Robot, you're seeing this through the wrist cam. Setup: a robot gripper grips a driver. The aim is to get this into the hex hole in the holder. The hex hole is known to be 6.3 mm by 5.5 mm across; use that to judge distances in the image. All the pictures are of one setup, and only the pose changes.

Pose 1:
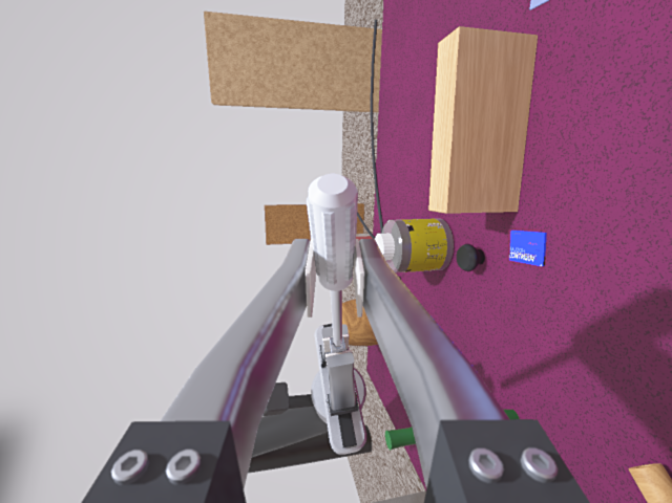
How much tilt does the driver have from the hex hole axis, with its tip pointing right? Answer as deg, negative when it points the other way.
1
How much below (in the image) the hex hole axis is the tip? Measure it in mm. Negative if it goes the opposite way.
2
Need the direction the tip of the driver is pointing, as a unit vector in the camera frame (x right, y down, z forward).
[0.02, 0.59, 0.80]
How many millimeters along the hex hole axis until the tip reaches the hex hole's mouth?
Unclear from nearly end-on: probably 0 to 16 mm. A side view would settle it.

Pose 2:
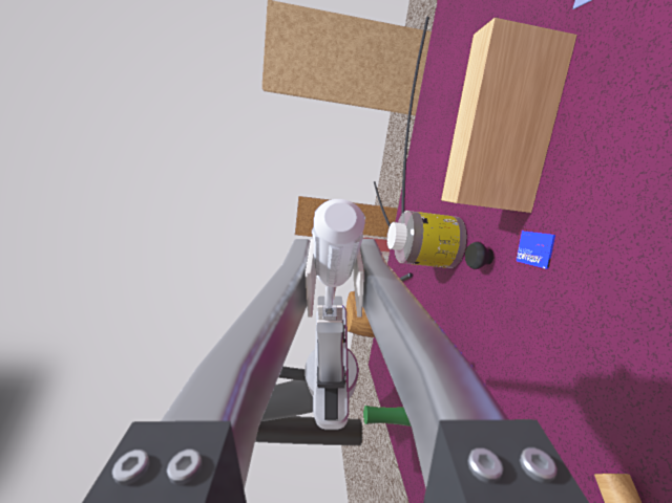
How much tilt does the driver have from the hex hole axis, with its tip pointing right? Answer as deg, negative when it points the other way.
-2
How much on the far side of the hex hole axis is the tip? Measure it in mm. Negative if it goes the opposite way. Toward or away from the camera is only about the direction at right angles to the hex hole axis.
1
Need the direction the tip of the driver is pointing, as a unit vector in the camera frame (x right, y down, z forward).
[-0.05, 0.35, 0.94]
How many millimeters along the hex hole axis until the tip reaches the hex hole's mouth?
8 mm

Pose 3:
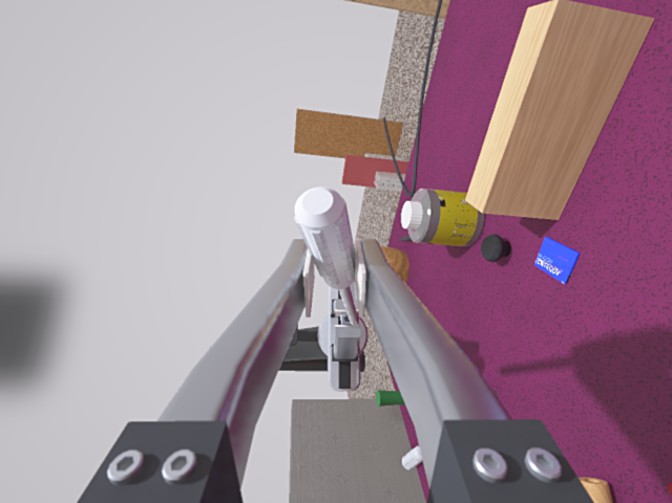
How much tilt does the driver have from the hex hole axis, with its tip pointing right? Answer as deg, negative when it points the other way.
8
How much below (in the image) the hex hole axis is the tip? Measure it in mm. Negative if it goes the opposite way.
3
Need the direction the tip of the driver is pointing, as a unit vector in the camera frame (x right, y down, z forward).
[0.14, 0.46, 0.88]
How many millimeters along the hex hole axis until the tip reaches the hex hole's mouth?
Unclear from nearly end-on: probably 1 to 27 mm. A side view would settle it.

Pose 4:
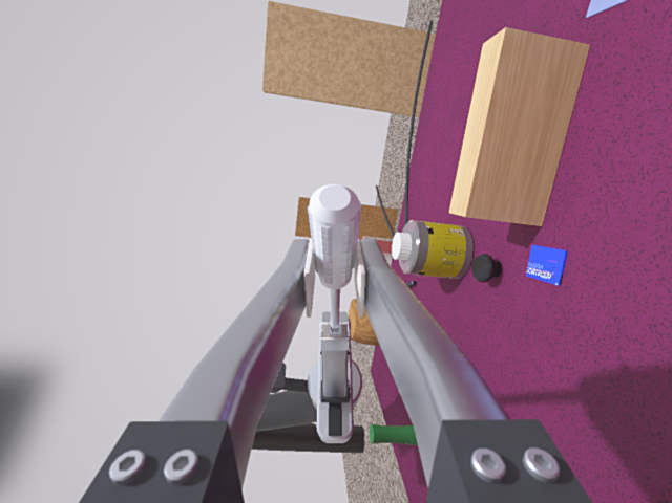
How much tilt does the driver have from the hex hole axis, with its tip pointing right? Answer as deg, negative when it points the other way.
0
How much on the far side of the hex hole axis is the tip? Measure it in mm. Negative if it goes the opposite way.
0
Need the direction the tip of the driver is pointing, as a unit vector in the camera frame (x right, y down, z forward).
[0.00, 0.49, 0.87]
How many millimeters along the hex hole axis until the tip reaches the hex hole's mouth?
Unclear at this size: probably 0 to 12 mm. A closer look would help.

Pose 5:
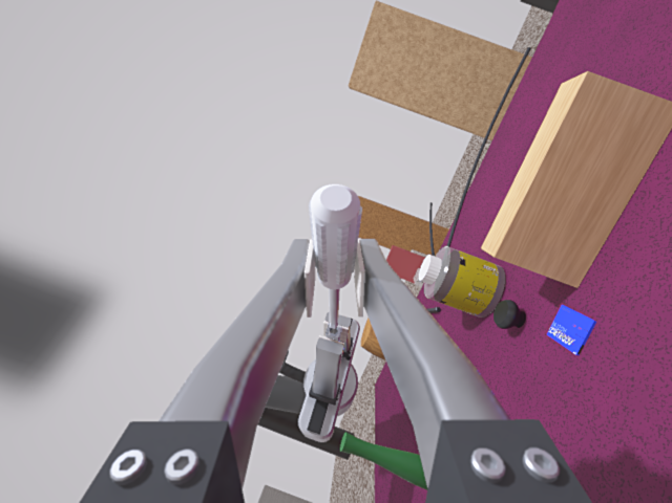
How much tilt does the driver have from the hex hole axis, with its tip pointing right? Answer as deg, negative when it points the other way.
0
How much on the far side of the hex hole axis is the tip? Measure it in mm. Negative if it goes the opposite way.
0
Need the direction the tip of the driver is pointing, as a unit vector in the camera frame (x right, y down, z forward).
[-0.01, 0.49, 0.87]
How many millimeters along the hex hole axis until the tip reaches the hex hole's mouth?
Unclear at this size: probably 0 to 17 mm. A closer look would help.

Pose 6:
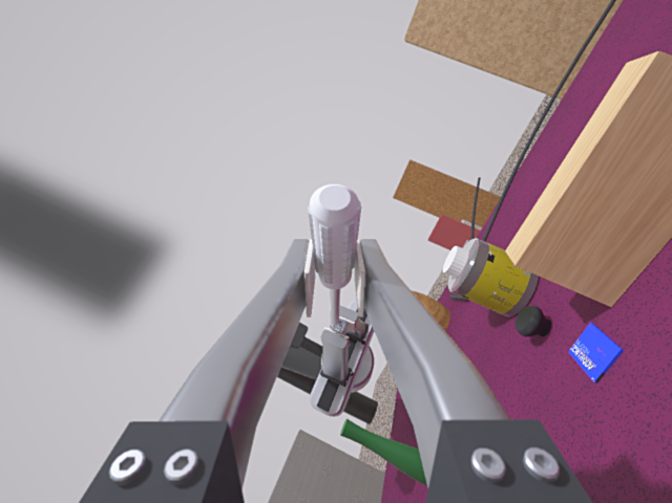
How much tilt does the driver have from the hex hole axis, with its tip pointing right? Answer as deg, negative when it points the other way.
-6
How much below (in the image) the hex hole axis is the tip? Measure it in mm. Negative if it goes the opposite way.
3
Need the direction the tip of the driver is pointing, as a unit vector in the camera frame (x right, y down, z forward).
[0.00, 0.49, 0.87]
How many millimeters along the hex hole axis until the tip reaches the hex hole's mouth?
Unclear from nearly end-on: probably 0 to 17 mm. A side view would settle it.

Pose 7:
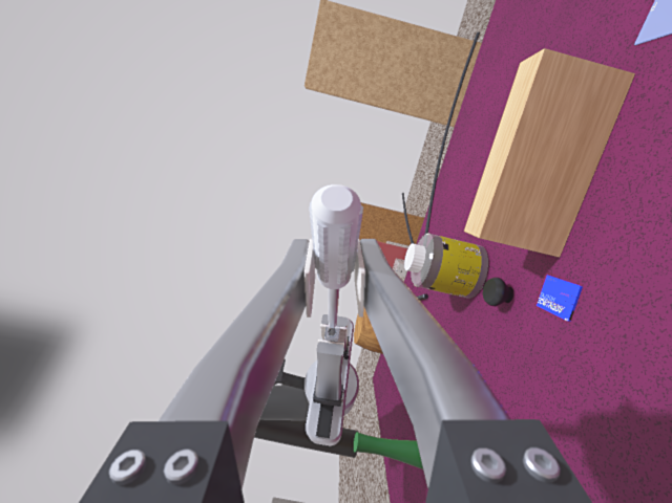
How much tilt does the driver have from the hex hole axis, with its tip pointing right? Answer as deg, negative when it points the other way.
-1
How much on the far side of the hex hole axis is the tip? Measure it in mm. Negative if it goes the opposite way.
2
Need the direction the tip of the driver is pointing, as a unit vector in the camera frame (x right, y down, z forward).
[-0.02, 0.48, 0.87]
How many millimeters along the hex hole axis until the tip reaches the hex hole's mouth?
Unclear at this size: probably 0 to 15 mm. A closer look would help.

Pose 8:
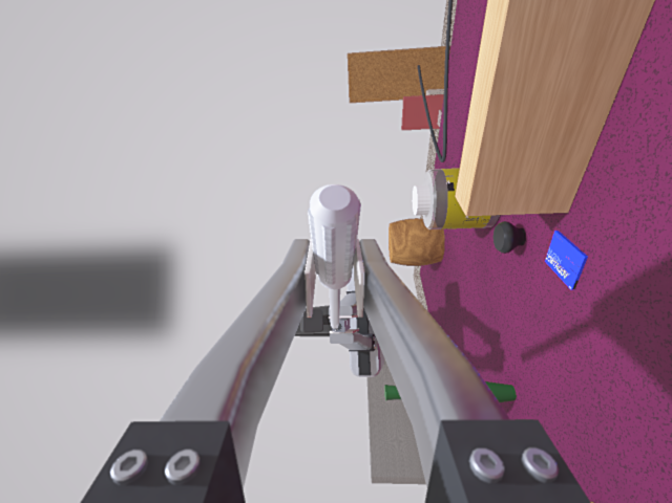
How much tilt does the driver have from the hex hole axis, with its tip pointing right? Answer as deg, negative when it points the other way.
-12
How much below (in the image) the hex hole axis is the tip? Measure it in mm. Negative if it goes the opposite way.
-5
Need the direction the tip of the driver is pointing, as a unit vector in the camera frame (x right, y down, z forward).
[0.00, 0.49, 0.87]
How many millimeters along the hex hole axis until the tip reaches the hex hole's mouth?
Unclear at this size: probably 7 to 34 mm. A closer look would help.
